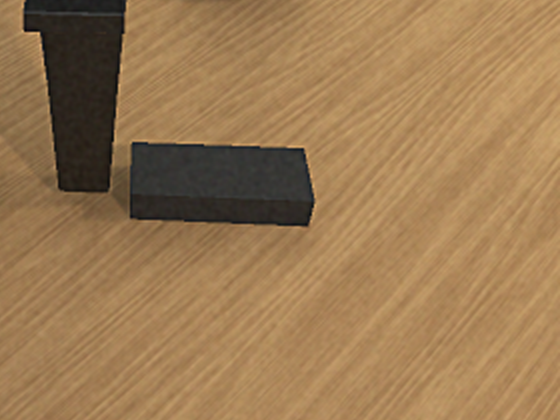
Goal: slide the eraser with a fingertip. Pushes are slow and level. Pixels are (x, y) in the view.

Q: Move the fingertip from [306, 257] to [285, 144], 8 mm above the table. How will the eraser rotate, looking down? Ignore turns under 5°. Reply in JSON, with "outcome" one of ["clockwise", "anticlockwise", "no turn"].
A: {"outcome": "anticlockwise"}
